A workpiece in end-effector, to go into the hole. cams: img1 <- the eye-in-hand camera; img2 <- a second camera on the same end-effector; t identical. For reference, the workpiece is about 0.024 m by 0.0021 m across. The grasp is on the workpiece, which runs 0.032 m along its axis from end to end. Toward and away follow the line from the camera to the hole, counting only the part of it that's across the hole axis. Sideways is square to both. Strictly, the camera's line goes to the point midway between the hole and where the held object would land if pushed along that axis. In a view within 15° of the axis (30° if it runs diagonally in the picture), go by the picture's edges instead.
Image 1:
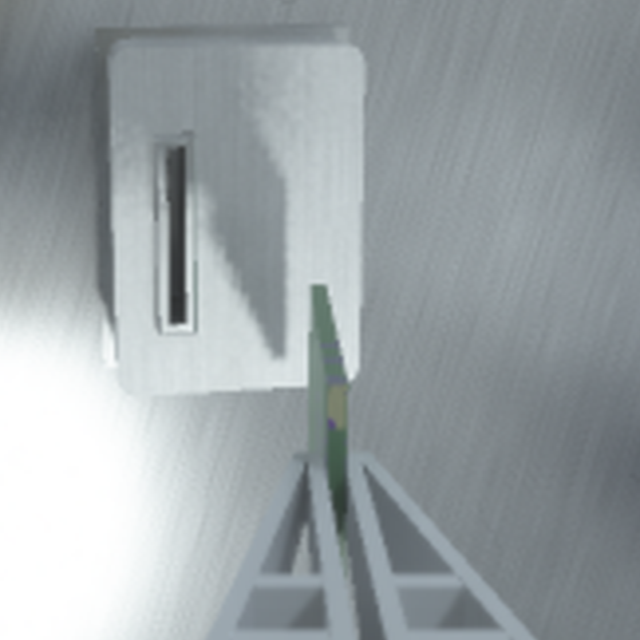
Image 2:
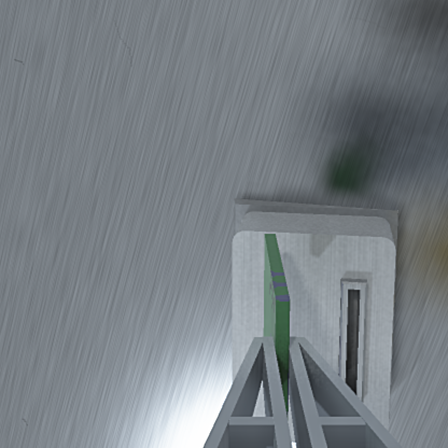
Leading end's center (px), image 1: (316, 376)
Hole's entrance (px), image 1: (176, 237)
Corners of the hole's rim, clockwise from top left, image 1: (166, 147), (185, 146), (187, 324), (168, 325)
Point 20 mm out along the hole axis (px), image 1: (191, 281)
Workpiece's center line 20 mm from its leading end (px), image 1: (327, 446)
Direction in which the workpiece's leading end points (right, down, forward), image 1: [0.00, -0.17, 0.99]
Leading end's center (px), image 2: (269, 293)
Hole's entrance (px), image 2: (352, 344)
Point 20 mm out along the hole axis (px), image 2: (354, 393)
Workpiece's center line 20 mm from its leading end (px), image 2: (276, 340)
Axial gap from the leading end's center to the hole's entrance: 13 mm
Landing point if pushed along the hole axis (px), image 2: (275, 270)
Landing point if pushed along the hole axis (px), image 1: (297, 341)
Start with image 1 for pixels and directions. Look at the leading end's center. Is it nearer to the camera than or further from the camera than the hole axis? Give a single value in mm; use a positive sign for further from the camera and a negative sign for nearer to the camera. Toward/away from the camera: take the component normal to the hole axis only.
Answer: 21
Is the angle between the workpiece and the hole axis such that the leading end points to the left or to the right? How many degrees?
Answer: Right, 8°
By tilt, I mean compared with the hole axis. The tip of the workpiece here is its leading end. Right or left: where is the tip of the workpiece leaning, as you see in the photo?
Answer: right
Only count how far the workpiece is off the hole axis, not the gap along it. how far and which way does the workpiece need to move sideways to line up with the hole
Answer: 9 mm left
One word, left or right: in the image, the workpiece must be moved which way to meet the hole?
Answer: left
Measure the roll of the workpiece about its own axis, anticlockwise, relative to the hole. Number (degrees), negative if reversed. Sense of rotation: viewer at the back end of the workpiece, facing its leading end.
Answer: 0
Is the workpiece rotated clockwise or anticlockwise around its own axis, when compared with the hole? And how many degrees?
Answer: 0°
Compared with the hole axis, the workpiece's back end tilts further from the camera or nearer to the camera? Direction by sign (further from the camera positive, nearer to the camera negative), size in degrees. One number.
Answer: -4
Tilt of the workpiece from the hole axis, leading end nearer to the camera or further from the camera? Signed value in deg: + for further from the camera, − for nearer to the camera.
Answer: 4
